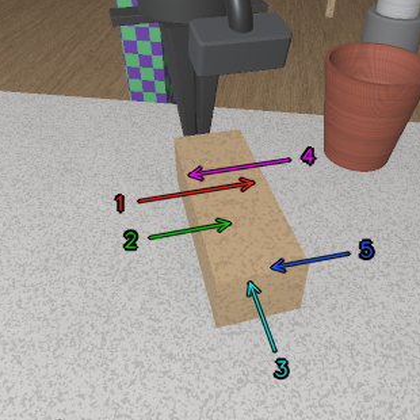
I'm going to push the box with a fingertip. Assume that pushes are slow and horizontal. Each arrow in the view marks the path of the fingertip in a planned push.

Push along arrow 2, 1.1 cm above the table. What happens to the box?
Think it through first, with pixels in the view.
The push goes from (149, 237) to (229, 223).
In the view, it goes mostly right.
The center of mass is at (229, 213). Projected to the push's height, it's at (229, 223).
The push's line passes through the center of mass.
Pushing right, through the center of mass, slides it with almost no turn.
Answer: It slides along with almost no turn.
